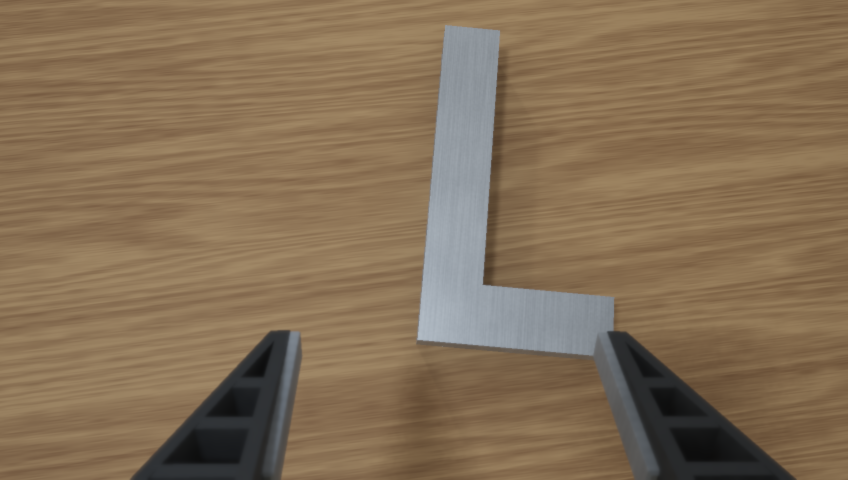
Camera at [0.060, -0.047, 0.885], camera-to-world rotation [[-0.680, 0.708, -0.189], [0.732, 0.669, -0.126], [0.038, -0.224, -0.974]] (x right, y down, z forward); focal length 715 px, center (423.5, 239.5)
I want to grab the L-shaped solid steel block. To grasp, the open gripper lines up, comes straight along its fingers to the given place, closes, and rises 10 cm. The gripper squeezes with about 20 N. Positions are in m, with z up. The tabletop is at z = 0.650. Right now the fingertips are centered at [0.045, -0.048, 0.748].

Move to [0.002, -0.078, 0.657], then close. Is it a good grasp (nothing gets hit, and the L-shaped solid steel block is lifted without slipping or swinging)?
Yes
